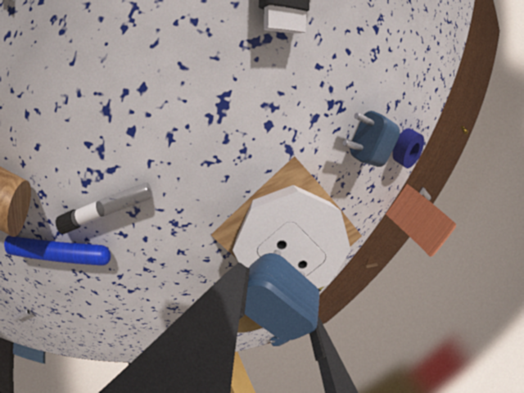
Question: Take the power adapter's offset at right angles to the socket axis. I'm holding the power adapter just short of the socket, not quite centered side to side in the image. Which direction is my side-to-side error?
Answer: Leftward.
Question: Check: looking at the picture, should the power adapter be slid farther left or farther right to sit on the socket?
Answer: Farther right
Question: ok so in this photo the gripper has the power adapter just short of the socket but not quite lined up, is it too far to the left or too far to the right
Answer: too far to the left
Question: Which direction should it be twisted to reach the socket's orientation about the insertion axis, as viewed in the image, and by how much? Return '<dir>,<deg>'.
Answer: clockwise,4
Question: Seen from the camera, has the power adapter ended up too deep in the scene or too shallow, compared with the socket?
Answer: Too deep
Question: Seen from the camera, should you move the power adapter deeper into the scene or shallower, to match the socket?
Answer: Shallower
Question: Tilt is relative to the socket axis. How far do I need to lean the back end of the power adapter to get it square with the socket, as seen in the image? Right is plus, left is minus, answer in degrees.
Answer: 16°
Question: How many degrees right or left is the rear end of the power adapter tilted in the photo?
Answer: 16° left.
